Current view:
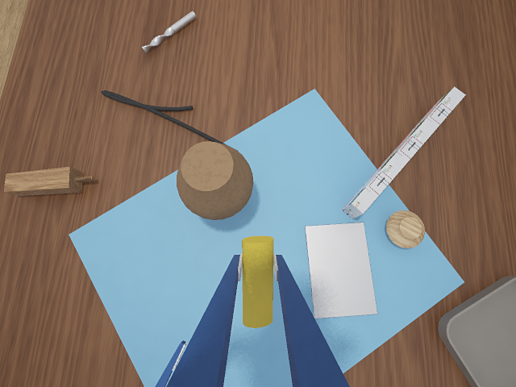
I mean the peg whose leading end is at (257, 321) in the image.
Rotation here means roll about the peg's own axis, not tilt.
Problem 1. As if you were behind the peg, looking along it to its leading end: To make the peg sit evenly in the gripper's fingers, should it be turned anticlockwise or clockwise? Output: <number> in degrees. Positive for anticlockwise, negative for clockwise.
-16
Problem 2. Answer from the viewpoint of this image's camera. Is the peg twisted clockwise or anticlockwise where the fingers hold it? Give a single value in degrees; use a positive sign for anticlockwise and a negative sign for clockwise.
16
